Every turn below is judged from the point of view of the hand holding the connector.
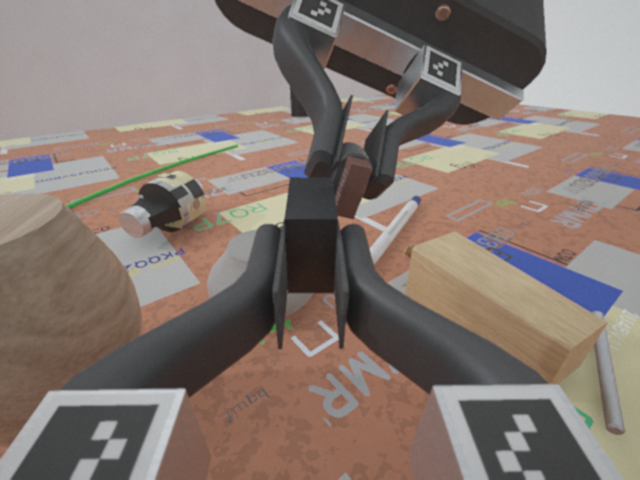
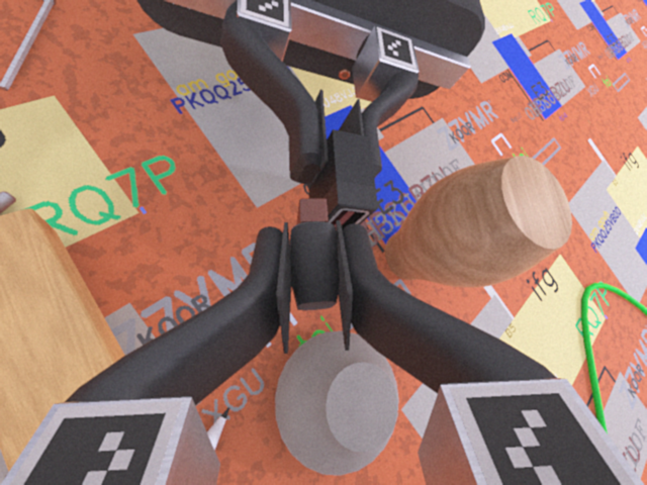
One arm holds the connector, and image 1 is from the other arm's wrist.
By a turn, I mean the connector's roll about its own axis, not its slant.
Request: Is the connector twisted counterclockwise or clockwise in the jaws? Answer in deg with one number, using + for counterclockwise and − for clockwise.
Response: -6
